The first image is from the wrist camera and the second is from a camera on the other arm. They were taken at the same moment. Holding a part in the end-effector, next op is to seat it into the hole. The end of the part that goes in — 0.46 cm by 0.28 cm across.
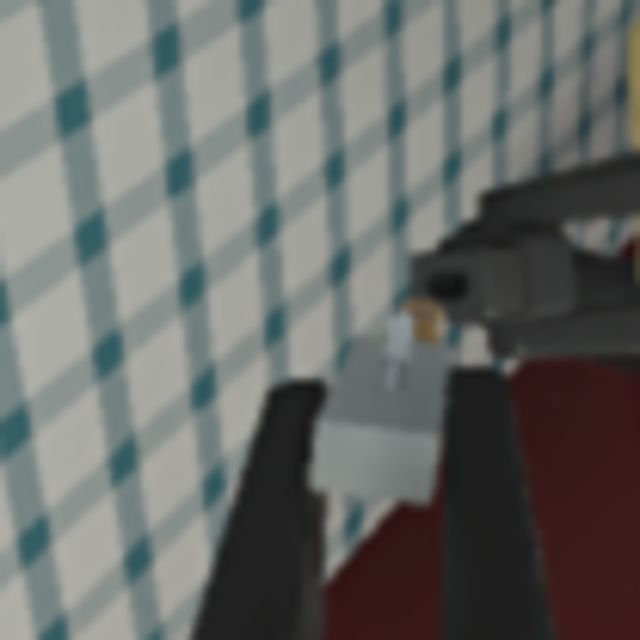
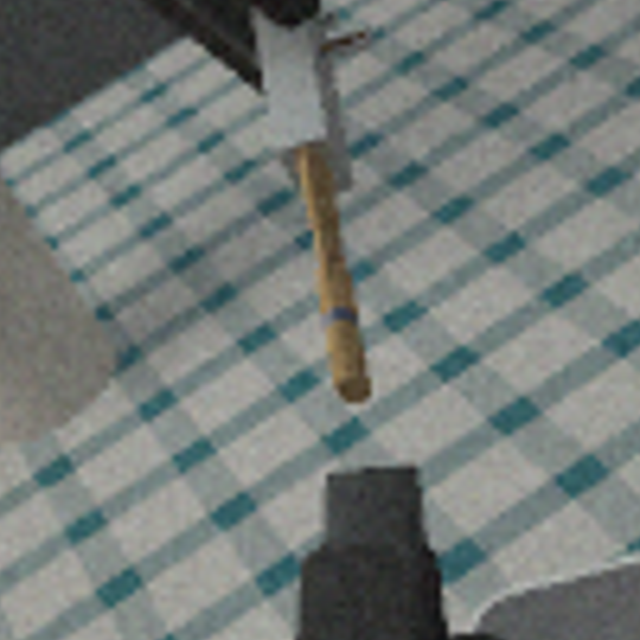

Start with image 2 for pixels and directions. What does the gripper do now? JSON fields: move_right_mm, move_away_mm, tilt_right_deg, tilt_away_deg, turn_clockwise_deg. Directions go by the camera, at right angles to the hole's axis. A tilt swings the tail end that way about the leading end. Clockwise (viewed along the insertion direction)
{"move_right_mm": 2.4, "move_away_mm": 2.0, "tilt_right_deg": 10, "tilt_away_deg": 20, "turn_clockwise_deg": -12}
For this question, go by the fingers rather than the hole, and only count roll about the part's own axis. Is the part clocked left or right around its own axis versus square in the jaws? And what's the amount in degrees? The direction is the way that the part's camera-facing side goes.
Hard to tell from this view: somewhere between 43° left and 6° left. A closer look or another angle would help.
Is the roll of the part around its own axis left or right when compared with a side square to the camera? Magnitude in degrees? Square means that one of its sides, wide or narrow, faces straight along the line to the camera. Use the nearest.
Hard to tell from this view: probably between 42° left and 5° left. I'd look again from closer, or from another side.
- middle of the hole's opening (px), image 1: [447, 285]
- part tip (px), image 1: [419, 314]
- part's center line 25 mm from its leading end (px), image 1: [402, 370]
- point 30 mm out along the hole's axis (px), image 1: [316, 310]
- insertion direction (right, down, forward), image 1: [0.41, -0.05, 0.91]
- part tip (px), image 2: [353, 391]
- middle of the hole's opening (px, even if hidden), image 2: [378, 507]
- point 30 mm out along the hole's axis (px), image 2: [382, 294]
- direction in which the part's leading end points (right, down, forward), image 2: [0.17, 0.88, -0.45]
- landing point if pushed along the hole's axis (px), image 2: [349, 488]
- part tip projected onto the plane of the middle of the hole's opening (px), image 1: [468, 303]
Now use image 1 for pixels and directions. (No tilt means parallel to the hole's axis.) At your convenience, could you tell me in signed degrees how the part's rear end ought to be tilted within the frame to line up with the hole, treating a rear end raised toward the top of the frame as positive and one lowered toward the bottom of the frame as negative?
+10°
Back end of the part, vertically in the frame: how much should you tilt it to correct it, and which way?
10°, up
